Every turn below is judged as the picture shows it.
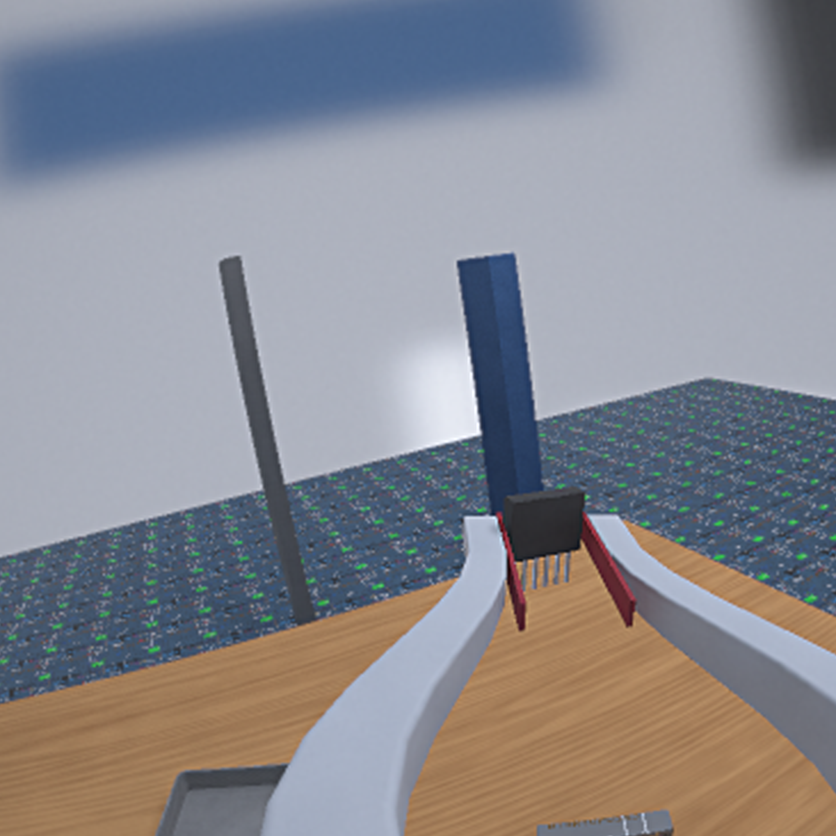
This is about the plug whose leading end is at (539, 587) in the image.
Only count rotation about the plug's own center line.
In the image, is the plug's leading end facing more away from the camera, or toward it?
Away
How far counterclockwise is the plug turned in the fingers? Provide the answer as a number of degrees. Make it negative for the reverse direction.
21
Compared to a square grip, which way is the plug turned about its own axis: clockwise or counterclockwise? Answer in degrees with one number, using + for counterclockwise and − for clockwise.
21
